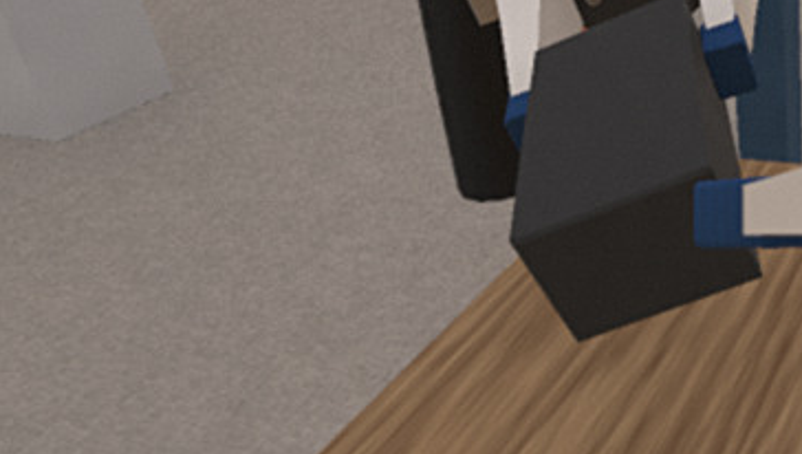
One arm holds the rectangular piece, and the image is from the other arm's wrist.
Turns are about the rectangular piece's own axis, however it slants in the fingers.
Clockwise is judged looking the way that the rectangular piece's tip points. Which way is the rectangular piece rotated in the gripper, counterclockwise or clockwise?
Clockwise

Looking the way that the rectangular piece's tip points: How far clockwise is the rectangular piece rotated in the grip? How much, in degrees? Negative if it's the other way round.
+3

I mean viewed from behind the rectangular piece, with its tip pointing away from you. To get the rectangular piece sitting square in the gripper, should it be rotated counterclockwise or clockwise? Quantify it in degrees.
Counterclockwise, 3°

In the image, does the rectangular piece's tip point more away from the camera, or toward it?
Toward
